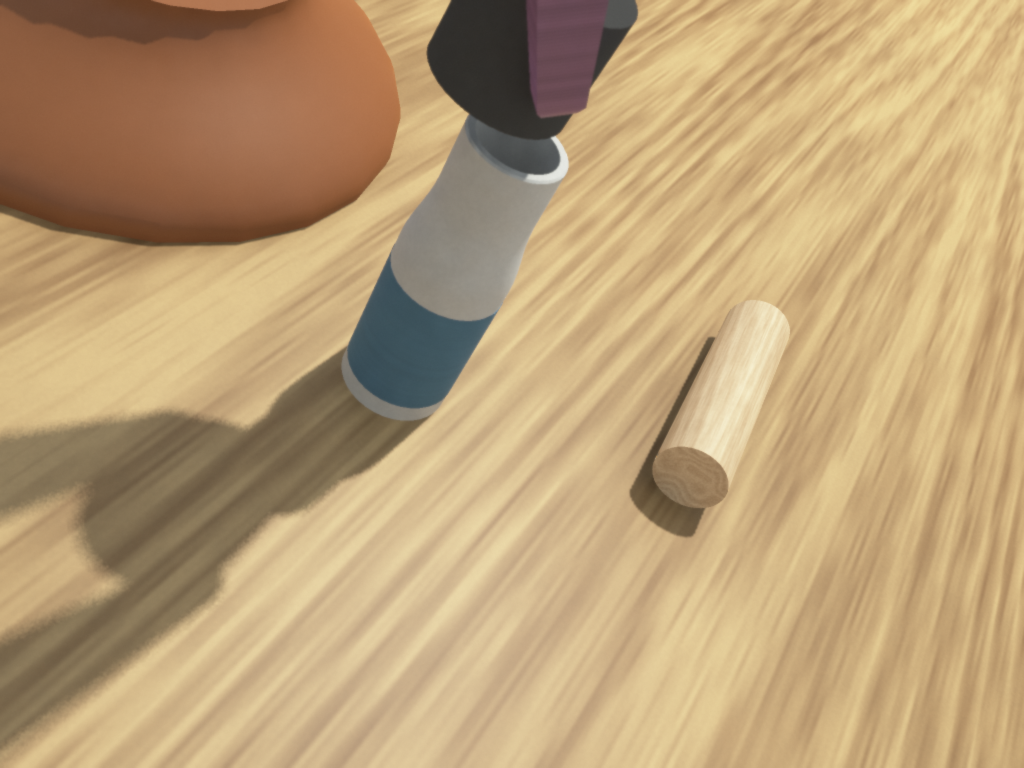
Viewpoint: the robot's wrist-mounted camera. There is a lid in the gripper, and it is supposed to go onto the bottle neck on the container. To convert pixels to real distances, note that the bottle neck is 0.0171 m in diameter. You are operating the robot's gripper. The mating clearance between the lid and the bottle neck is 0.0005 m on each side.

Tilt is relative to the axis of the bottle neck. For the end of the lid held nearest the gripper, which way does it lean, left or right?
right

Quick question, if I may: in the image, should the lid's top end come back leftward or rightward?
It should come back 4° leftward.

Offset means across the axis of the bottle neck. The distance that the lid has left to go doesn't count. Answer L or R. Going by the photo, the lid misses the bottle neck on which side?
L

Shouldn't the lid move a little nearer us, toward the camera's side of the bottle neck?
No

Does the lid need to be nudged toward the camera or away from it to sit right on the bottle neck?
Away from it

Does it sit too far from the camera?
No.
